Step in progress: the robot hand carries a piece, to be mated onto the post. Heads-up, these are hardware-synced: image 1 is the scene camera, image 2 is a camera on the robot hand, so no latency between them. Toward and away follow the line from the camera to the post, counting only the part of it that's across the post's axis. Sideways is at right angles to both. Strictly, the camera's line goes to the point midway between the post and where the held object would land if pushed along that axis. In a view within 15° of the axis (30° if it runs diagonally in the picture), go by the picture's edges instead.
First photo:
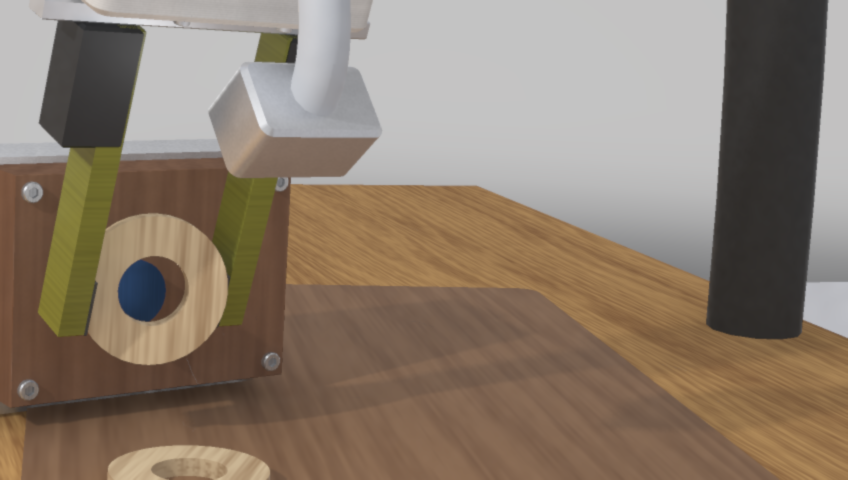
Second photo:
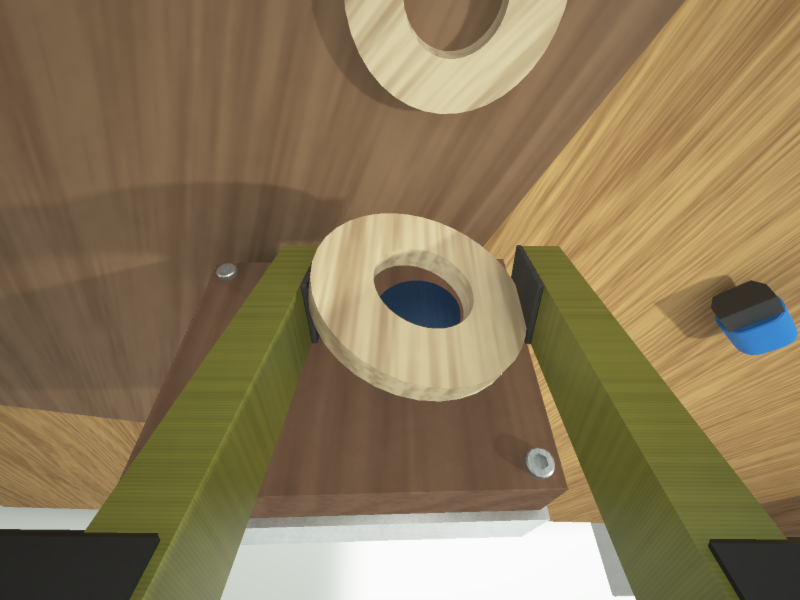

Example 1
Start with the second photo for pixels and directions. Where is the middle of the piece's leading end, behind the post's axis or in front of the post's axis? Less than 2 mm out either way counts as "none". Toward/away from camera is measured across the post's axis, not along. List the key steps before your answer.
The second photo: leading end at (417, 301), post at (417, 312)
The first photo: leading end at (150, 287), post at (135, 293)
Let g be the gap along the axis, d the offset away from the second photo's camera, and s the offset to the right in the second photo
s ≈ -0.1 mm
In the second photo it looks 2.4 mm out along the axis: 0.62 g + 0.79 d = 2.4
In the first photo it looks -3.7 mm across the axis (down is positive): 0.93 d + 0.36 s = -3.7
Solving: g = 8.9 mm, d = -3.9 mm
=> In front

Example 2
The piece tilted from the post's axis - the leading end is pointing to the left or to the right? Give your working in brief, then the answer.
Leading end at (417, 301)
10 mm back along its center line: (431, 270)
If it were straight, that would be at (418, 269)
The difference has a component of 13.8 px to the right
At about 4.95 px/mm, that's 13.8 / 4.95 = 2.8 mm
Its rear end leans asin(2.8 / 10) = 16° that way, so its leading end points to the left
=> Left

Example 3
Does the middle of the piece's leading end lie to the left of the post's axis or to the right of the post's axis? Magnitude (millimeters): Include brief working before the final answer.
Leading end at (417, 301), post at (417, 312)
Gap along the axis ≈ 8.8 mm
Pushed straight on, it lands at (416, 325)
Its miss has a component of 0.4 px to the left
Scale that way ≈ 4.09 px/mm
Offset = 0.4 / 4.09 = 0.1 mm
=> 0.1 mm left

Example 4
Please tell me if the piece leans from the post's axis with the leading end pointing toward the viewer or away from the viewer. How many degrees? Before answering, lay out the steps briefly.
Leading end at (417, 301)
10 mm back along its center line: (431, 270)
If it were straight, that would be at (418, 269)
The difference has a component of 0.8 px away from the viewer
At about 3.53 px/mm, that's 0.8 / 3.53 = 0.2 mm
Its rear end leans asin(0.2 / 10) = 1° that way, so its leading end points toward the viewer
=> 1 degree toward
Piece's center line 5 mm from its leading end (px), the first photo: (153, 290)
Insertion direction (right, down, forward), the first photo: [-0.60, -0.18, 0.78]
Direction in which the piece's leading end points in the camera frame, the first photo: [-0.35, -0.19, 0.92]
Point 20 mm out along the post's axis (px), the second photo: (419, 252)
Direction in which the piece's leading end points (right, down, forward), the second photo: [-0.28, 0.63, 0.72]
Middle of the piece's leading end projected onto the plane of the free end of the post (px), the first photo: (136, 281)
